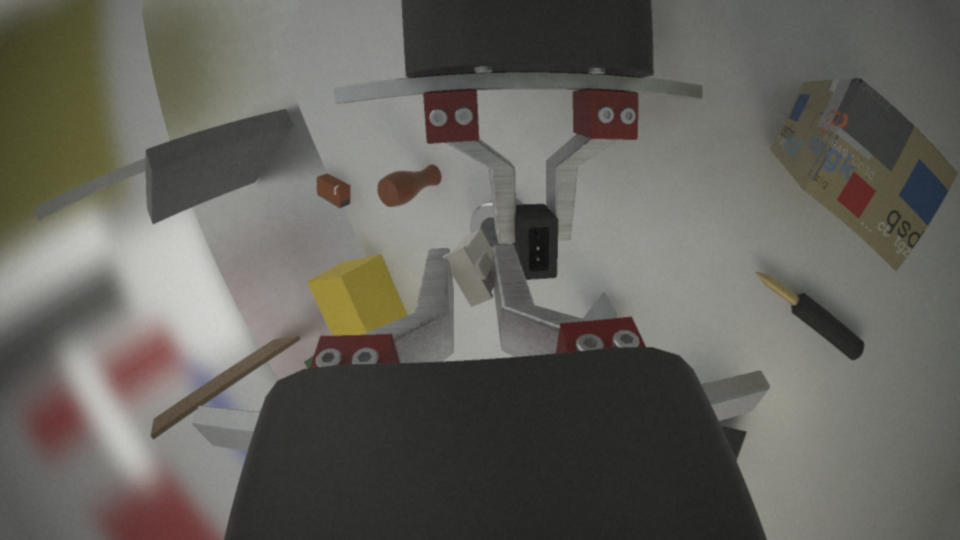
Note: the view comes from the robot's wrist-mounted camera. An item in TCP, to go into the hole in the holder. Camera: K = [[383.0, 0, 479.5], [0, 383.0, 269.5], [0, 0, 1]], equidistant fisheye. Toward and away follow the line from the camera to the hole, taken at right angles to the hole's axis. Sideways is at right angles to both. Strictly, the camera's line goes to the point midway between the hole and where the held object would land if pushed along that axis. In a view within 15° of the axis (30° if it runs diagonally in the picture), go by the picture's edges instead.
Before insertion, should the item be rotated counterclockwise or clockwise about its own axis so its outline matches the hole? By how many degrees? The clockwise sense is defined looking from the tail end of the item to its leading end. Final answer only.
Clockwise, 26°
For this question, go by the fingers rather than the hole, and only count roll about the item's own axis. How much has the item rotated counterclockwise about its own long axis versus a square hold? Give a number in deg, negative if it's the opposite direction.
26
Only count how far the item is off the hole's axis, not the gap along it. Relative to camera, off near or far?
Near
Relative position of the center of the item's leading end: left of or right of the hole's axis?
Left
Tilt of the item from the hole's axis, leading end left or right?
Right
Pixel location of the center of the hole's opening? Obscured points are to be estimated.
[539, 249]
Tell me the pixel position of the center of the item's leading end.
[483, 252]
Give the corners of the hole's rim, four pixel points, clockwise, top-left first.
[528, 227], [549, 226], [548, 270], [528, 271]
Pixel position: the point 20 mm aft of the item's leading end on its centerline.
[468, 276]
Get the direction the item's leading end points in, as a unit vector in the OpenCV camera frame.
[0.23, -0.38, 0.90]
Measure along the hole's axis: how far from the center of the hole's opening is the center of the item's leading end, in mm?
2.7 mm
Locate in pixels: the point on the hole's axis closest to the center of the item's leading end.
[540, 252]
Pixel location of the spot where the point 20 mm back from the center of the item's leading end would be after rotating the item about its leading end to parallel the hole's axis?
[486, 276]
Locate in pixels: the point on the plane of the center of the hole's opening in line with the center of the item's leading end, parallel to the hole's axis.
[483, 250]
